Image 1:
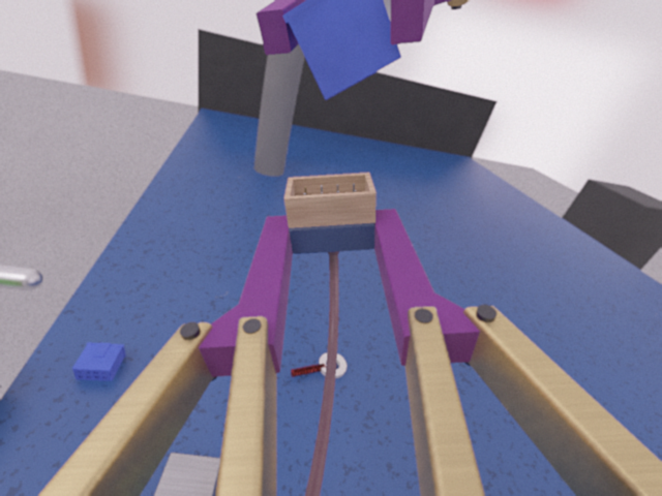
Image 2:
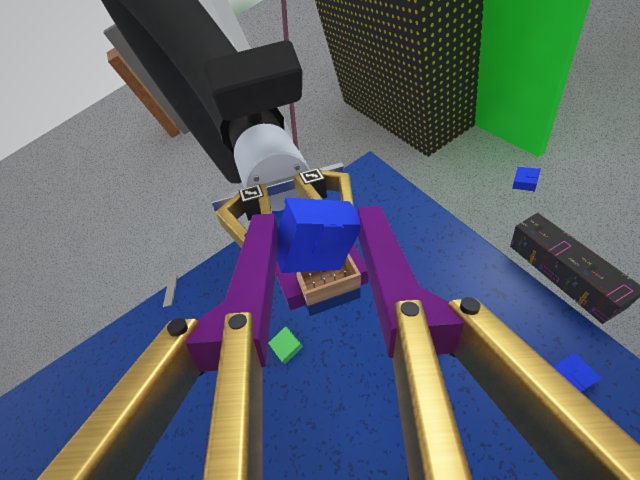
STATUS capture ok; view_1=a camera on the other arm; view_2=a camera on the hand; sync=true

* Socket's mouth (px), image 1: (329, 185)
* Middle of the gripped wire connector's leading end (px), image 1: (360, 76)
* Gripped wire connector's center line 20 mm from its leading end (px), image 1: (334, 12)
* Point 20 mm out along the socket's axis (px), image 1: (325, 128)
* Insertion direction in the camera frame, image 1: [0.05, 0.82, 0.56]
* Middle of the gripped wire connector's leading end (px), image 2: (306, 259)
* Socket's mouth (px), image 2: (327, 271)
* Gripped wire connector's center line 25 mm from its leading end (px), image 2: (325, 213)
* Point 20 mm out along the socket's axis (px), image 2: (324, 246)
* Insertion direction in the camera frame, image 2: [0.08, 0.67, 0.73]
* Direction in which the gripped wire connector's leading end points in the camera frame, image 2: [-0.31, 0.73, 0.61]
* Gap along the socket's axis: 32.7 mm
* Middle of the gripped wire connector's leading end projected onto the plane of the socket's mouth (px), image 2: (313, 300)
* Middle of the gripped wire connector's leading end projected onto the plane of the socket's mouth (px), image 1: (360, 168)

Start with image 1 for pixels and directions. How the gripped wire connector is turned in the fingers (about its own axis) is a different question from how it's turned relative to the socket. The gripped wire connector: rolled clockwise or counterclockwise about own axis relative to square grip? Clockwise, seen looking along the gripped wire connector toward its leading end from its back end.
Counterclockwise

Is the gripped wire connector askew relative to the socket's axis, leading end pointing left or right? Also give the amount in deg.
Right, 24°

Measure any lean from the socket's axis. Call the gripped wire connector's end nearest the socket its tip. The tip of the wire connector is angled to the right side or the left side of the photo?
It is angled to the right side.

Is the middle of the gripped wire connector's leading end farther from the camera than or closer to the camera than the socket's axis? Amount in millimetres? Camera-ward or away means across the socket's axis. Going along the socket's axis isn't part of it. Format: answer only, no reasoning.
Farther, 14.9 mm

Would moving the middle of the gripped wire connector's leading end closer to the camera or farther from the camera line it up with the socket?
Closer
